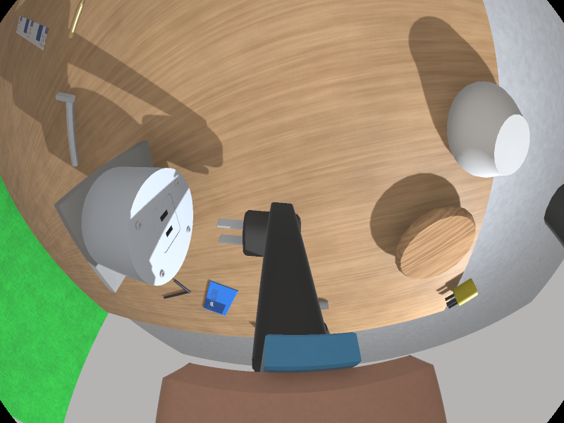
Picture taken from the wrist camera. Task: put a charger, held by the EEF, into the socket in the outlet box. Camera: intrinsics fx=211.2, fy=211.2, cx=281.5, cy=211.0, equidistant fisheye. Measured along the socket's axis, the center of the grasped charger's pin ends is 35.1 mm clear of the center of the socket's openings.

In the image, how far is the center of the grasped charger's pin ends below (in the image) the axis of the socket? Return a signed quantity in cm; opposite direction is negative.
-0.1

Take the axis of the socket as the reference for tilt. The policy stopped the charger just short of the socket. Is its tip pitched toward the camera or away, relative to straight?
Its tip is pitched toward the camera.

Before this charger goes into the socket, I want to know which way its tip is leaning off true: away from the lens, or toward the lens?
Toward the lens

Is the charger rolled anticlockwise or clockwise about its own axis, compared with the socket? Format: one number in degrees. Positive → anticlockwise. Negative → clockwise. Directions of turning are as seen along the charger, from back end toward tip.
0

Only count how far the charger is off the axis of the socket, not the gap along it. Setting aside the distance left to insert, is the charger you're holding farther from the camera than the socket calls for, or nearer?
Farther

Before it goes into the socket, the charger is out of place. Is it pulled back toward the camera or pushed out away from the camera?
Pushed out
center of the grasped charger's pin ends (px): (218, 230)
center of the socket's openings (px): (166, 223)
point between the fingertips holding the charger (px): (278, 228)
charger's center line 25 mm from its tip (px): (260, 234)
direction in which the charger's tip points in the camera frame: [-0.99, -0.08, -0.08]
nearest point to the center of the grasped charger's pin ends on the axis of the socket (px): (216, 231)
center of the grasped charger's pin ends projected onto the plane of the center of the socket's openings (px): (169, 223)
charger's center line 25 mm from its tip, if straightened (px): (259, 236)
